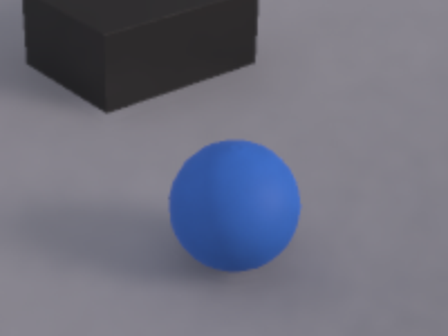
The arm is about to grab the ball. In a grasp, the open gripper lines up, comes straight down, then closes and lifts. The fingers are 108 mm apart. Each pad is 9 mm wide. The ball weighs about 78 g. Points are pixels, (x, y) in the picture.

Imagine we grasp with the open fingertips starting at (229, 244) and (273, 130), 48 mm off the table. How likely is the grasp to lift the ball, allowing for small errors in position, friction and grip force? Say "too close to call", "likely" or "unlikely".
too close to call
